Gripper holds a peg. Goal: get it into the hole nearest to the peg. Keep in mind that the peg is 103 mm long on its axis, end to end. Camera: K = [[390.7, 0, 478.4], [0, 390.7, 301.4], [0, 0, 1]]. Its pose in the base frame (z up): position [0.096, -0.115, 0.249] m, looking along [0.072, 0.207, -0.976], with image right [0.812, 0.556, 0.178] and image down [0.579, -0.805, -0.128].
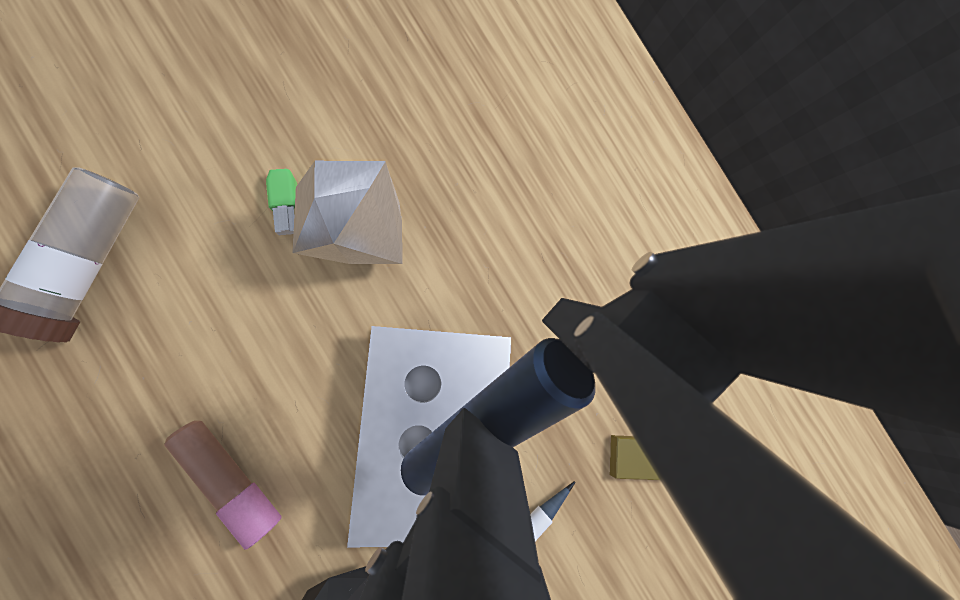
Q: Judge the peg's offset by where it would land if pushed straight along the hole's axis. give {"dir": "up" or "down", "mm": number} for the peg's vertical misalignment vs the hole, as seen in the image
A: {"dir": "down", "mm": 2}

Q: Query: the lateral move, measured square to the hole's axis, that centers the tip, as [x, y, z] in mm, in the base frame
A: [-1.6, 1.3, 0.0]

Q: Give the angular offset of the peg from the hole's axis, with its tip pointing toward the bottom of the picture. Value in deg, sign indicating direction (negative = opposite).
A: 27

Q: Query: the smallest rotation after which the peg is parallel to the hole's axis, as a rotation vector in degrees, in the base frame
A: [35, -1, 0]

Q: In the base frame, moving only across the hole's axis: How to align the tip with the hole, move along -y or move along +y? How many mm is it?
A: +y, 1 mm

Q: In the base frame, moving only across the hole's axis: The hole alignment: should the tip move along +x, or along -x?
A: -x

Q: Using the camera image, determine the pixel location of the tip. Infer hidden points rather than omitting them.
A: (421, 471)

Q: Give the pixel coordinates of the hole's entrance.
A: (417, 444)

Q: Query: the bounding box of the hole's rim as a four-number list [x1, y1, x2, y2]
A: [398, 425, 436, 464]

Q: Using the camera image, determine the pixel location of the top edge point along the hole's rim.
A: (417, 425)

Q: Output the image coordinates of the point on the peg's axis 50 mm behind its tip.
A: (474, 434)

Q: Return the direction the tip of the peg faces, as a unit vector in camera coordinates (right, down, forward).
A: [-0.47, 0.56, 0.69]

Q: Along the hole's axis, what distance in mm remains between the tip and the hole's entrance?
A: Hard to tell from nearly end-on: probably 22 to 46 mm. A side view would help.

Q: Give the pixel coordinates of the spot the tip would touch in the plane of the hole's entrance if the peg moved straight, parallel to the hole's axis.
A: (418, 448)
